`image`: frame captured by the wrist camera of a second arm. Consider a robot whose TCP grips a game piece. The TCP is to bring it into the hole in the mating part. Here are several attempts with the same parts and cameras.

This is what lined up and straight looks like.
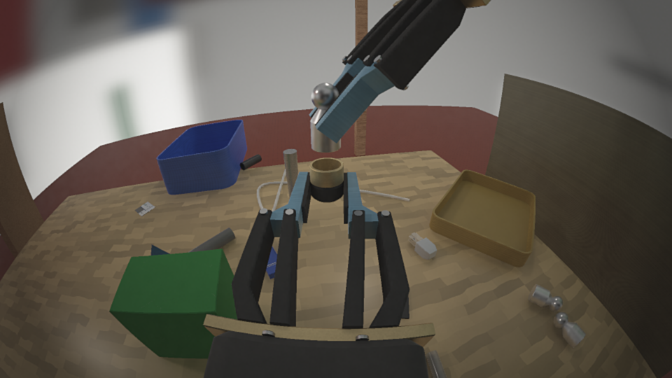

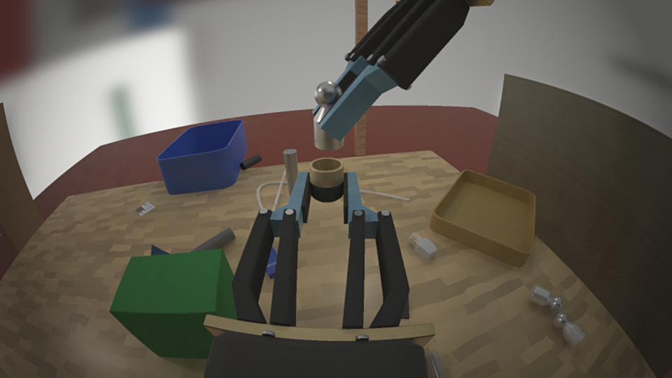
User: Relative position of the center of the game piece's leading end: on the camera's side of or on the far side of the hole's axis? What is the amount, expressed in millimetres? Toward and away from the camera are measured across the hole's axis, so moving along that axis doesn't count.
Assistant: far side, 1.9 mm

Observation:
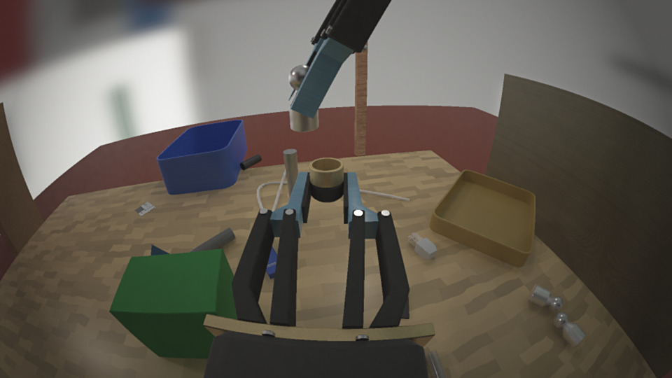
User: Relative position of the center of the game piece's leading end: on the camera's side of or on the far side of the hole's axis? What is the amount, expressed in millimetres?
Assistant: far side, 10.7 mm

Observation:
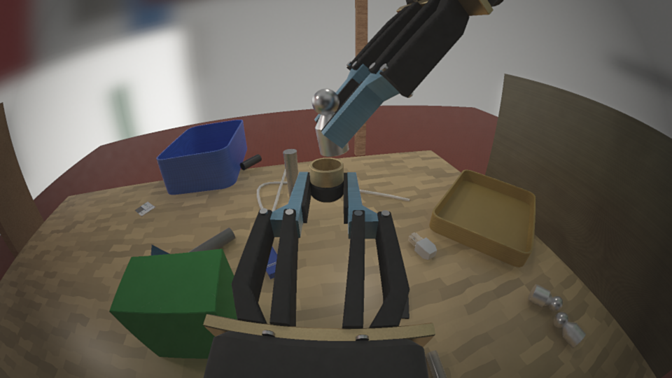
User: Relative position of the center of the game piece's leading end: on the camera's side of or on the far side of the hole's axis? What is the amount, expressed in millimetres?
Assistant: far side, 1.5 mm

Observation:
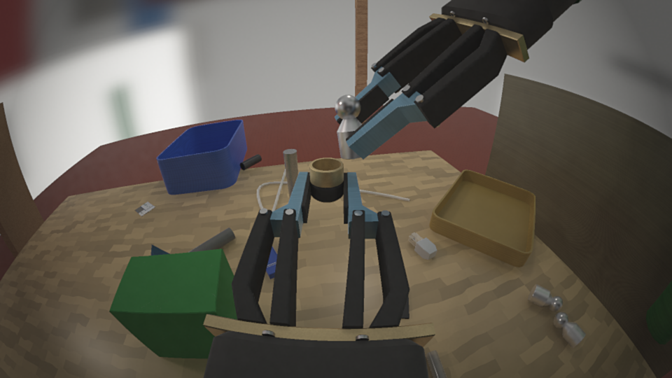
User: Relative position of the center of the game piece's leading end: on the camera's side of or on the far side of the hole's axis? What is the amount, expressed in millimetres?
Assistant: far side, 5.1 mm

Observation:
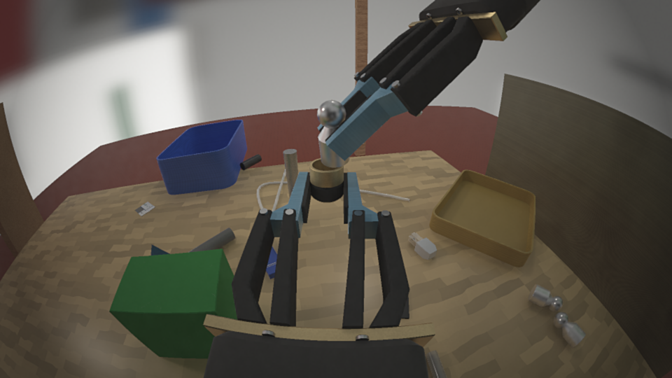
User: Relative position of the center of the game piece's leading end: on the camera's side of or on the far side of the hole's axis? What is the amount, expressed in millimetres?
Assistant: far side, 0.8 mm

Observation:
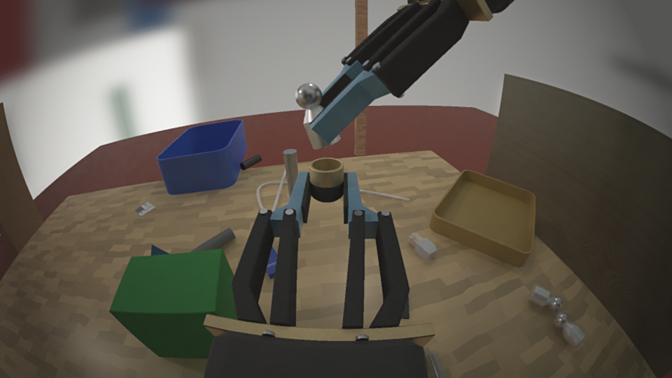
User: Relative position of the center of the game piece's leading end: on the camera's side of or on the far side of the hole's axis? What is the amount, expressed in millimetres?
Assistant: far side, 2.0 mm

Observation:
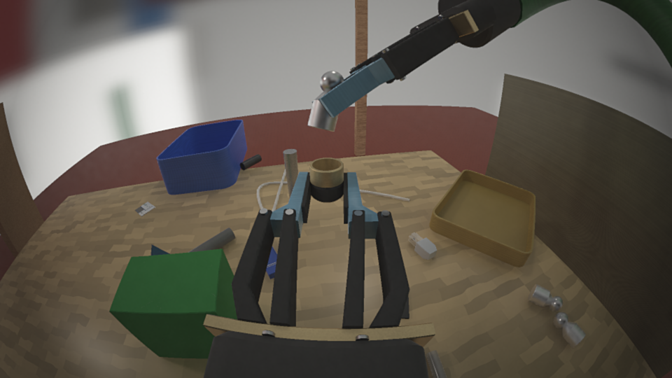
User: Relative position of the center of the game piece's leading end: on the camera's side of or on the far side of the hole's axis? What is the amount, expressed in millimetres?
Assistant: far side, 14.5 mm
